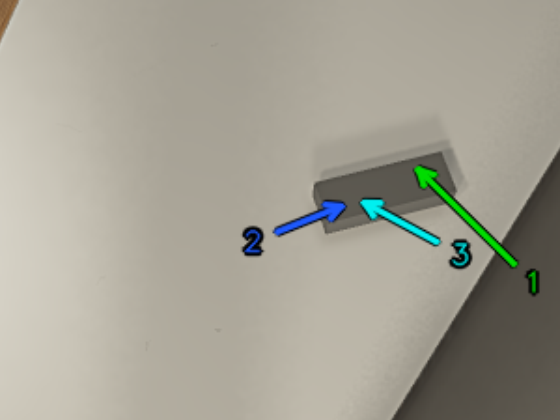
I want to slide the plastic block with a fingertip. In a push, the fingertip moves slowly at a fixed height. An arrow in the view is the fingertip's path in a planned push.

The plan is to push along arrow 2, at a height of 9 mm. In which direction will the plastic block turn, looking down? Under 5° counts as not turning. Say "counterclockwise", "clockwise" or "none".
none
